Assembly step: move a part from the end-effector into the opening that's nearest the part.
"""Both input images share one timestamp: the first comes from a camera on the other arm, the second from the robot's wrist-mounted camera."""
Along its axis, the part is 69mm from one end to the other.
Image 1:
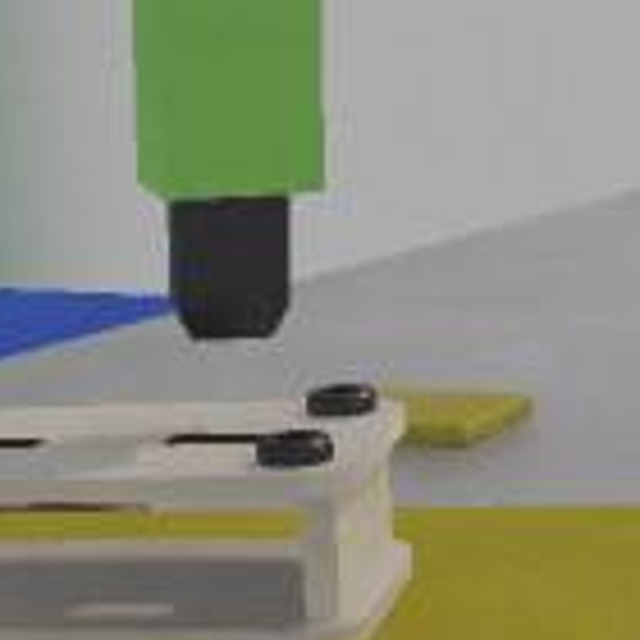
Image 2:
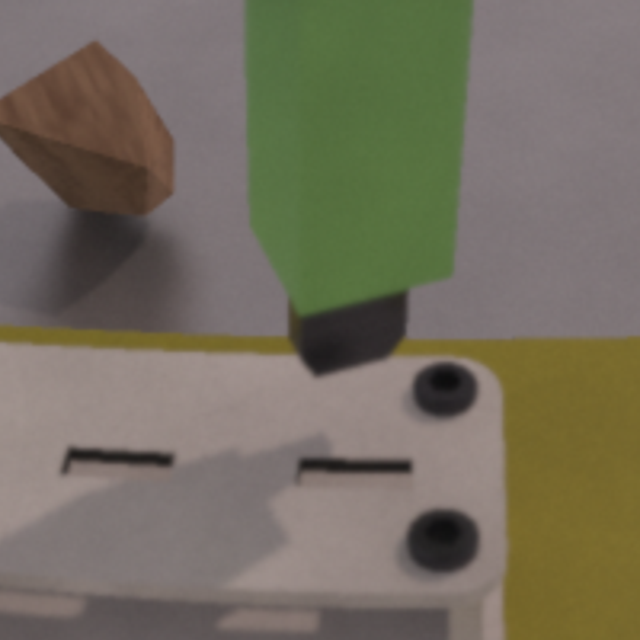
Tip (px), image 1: [230, 336]
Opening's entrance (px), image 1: [225, 438]
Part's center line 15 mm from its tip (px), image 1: [227, 166]
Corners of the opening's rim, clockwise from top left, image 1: [160, 444], [172, 435], [289, 432], [279, 442]
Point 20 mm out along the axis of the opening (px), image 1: [207, 207]
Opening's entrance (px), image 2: [354, 473]
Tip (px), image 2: [347, 360]
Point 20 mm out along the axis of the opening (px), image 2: [343, 312]
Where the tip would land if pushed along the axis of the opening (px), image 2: [351, 417]
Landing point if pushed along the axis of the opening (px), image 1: [237, 421]
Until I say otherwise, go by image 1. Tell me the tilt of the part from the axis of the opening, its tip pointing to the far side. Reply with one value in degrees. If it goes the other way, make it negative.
2
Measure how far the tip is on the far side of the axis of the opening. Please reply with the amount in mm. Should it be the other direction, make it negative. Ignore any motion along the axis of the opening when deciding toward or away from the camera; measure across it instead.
7.3
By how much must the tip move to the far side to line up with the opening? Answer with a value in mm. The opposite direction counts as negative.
-7.3
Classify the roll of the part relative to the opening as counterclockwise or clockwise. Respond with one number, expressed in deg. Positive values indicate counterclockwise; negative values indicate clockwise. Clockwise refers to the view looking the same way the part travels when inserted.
26
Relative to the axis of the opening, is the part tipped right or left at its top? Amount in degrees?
3 degrees right
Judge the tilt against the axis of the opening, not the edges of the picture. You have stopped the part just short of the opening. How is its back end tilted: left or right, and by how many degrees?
Right, 3°
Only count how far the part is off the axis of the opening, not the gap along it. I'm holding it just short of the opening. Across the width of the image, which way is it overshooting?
To the right.
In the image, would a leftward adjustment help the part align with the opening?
Yes
